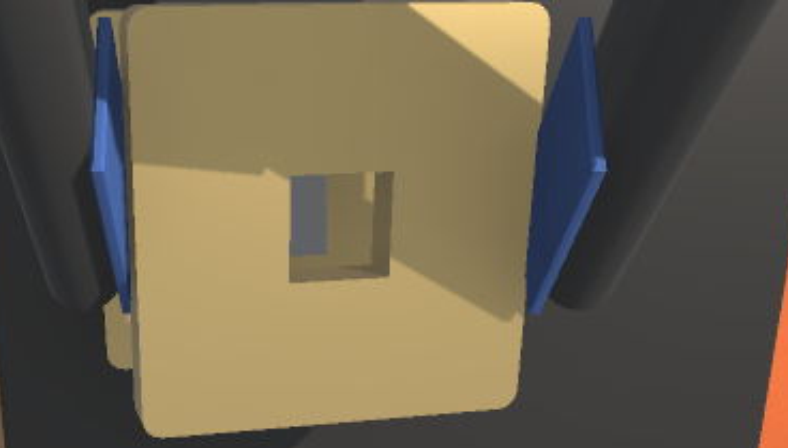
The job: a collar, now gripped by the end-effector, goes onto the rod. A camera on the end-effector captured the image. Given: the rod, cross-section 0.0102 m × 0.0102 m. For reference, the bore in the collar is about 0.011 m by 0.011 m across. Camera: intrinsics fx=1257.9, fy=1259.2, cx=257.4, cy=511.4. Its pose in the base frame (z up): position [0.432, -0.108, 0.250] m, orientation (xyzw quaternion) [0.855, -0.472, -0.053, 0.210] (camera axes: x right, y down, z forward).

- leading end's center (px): [324, 216]
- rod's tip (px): [282, 212]
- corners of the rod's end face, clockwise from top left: [237, 168], [326, 165], [326, 254], [239, 258]
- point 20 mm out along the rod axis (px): [307, 250]
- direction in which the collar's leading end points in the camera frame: [-0.24, -0.40, 0.88]
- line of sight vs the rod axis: 13°
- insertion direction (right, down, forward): [-0.11, -0.41, 0.91]
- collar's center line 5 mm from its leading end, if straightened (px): [332, 226]
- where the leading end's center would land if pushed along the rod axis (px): [310, 198]
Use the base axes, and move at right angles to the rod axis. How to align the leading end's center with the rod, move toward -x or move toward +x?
-x
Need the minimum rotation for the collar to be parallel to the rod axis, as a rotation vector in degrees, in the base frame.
[-6, -4, 0]
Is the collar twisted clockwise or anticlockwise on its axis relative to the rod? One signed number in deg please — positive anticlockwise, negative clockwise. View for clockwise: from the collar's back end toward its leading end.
-1
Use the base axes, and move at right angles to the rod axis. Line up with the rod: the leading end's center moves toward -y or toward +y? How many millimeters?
+y, 1.8 mm
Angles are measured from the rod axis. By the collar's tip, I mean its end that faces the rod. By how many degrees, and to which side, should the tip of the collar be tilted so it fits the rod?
8° to the right
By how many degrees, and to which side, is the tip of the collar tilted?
8° to the left
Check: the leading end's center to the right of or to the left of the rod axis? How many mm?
right, 3.2 mm
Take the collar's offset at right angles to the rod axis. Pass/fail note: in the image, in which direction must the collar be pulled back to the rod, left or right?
Left
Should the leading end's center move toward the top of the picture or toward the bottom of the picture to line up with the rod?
down
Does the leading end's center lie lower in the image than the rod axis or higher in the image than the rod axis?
higher
